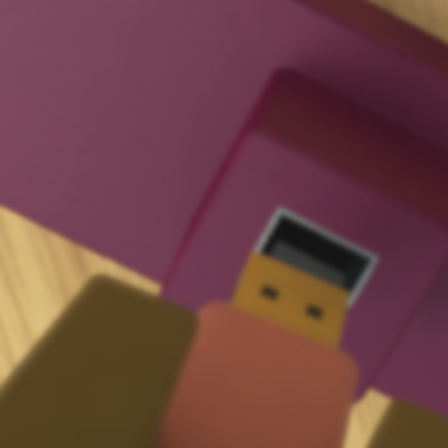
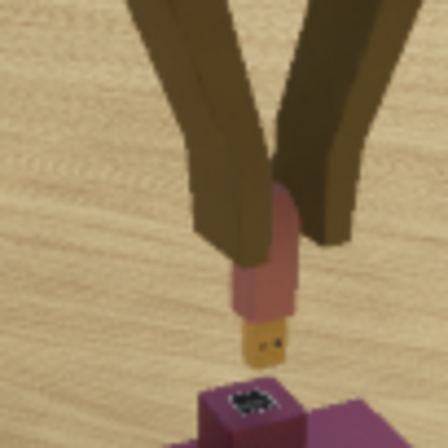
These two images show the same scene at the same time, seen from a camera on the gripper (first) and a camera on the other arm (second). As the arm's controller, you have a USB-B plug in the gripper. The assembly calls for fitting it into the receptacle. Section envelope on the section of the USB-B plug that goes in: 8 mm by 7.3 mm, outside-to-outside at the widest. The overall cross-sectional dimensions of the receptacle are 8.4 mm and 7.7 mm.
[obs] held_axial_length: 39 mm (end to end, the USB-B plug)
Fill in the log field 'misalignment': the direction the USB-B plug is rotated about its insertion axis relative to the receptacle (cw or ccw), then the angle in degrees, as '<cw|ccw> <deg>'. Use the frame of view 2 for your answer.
ccw 4.1
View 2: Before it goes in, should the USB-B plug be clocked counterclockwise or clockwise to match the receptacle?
clockwise
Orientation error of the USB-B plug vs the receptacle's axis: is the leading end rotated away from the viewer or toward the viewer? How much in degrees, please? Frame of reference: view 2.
toward, 0.2°
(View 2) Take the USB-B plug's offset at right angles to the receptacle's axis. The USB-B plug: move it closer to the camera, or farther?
Farther
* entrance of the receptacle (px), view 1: (305, 273)
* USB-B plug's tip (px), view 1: (282, 309)
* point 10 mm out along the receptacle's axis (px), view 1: (291, 327)
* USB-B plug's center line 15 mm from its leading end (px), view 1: (253, 404)
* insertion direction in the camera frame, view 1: [-0.02, -0.34, 0.94]
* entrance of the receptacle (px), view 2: (251, 401)
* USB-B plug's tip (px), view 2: (261, 360)
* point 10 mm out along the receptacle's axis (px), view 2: (252, 362)
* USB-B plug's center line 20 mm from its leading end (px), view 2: (264, 277)
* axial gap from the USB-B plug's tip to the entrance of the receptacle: 1.09 cm
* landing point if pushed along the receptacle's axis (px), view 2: (260, 403)
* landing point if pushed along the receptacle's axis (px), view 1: (299, 252)
